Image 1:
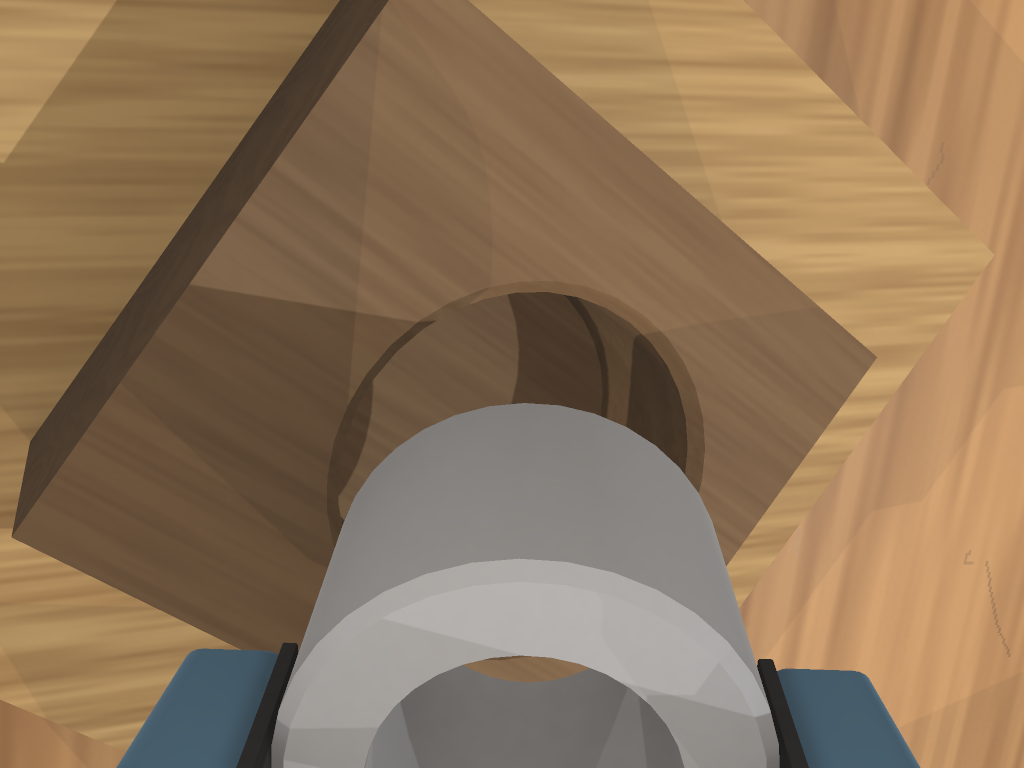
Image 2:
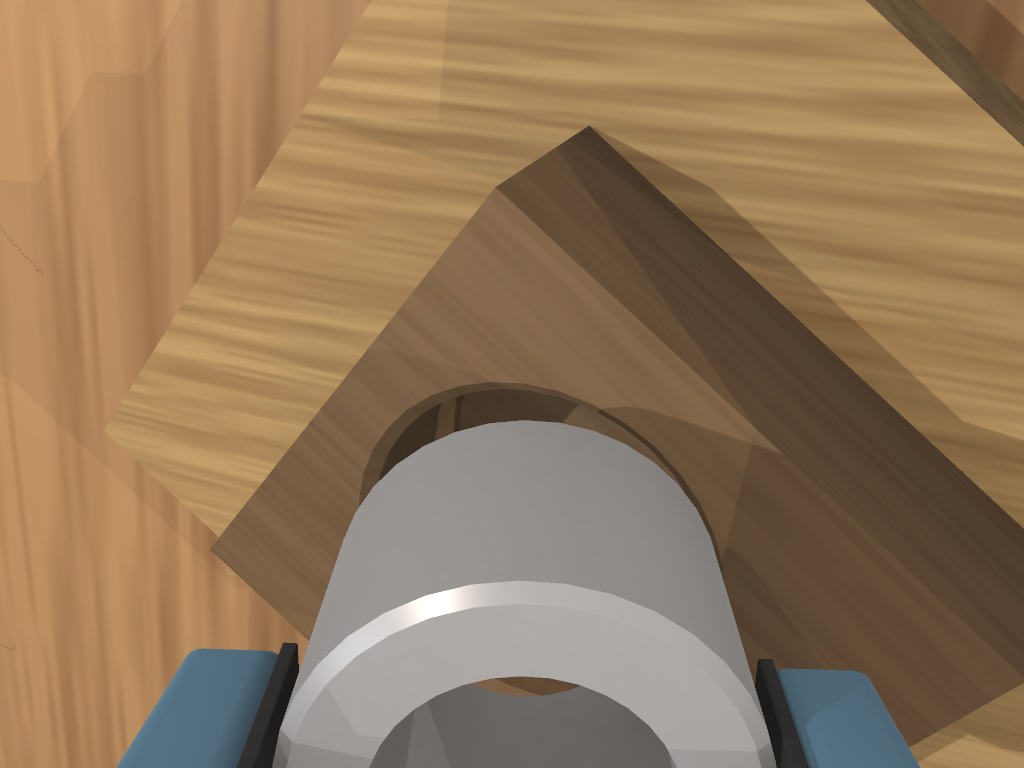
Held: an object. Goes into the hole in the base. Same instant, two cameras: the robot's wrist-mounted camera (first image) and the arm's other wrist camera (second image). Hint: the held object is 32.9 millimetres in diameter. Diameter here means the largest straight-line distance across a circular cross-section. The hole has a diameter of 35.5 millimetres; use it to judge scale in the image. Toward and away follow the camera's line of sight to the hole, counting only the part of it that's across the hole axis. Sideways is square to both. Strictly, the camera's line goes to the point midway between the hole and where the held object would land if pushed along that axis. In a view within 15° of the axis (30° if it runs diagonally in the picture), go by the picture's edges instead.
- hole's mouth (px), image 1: (526, 478)
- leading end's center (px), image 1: (527, 581)
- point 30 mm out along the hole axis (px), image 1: (673, 625)
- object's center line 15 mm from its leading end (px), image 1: (525, 689)
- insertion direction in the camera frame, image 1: [-0.33, -0.26, 0.91]
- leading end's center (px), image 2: (527, 596)
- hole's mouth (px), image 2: (530, 560)
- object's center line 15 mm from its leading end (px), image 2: (525, 706)
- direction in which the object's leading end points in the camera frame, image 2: [0.02, -0.36, 0.93]
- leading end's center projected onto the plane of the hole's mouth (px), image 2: (570, 528)
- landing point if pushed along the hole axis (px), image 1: (486, 529)
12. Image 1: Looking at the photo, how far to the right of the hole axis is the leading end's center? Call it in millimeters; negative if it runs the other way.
-4
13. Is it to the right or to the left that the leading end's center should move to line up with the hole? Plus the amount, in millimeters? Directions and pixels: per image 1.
4 mm right
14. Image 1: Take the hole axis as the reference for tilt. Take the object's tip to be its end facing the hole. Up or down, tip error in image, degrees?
Up 5°
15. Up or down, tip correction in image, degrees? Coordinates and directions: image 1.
Down 5°
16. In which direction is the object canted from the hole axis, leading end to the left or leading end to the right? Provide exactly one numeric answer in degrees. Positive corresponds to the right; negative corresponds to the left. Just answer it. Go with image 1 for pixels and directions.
21
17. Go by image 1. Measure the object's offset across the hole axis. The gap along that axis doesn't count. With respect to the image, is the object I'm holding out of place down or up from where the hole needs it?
down
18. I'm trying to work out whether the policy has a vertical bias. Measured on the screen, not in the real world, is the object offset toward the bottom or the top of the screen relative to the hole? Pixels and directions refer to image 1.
Bottom
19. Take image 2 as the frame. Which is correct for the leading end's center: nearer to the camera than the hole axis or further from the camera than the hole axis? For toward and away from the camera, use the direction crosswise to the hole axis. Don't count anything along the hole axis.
nearer
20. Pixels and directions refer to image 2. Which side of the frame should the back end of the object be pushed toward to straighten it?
Left
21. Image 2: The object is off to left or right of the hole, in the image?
Right
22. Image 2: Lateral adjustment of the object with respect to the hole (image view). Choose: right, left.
Left
